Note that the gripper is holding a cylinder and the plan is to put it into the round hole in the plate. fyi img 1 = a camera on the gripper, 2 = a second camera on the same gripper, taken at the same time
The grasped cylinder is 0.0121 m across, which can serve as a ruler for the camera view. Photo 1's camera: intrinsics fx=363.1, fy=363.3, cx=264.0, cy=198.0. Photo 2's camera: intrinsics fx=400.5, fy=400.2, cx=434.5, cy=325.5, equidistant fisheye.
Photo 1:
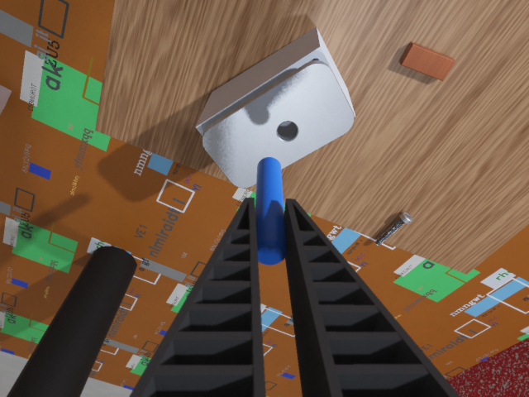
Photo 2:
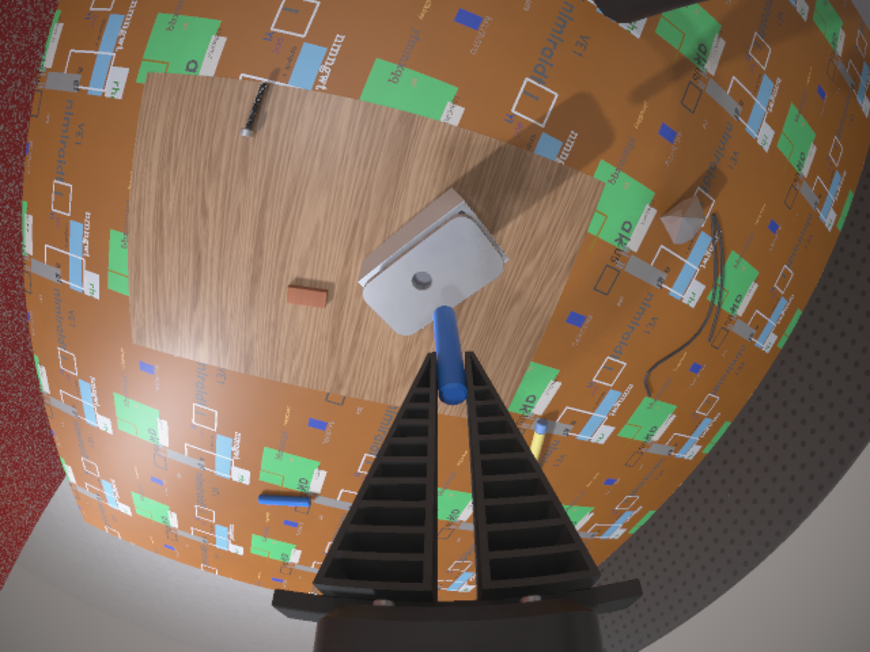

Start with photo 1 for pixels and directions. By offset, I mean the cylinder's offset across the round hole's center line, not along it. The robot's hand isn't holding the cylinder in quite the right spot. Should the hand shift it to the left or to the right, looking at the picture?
It should shift it to the right.

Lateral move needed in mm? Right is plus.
13 mm

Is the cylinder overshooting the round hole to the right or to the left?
left

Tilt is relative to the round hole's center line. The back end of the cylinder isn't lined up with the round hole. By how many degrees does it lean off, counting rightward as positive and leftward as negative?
-3°

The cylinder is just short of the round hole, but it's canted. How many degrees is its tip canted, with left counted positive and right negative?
-3°

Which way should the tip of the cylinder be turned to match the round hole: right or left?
Left
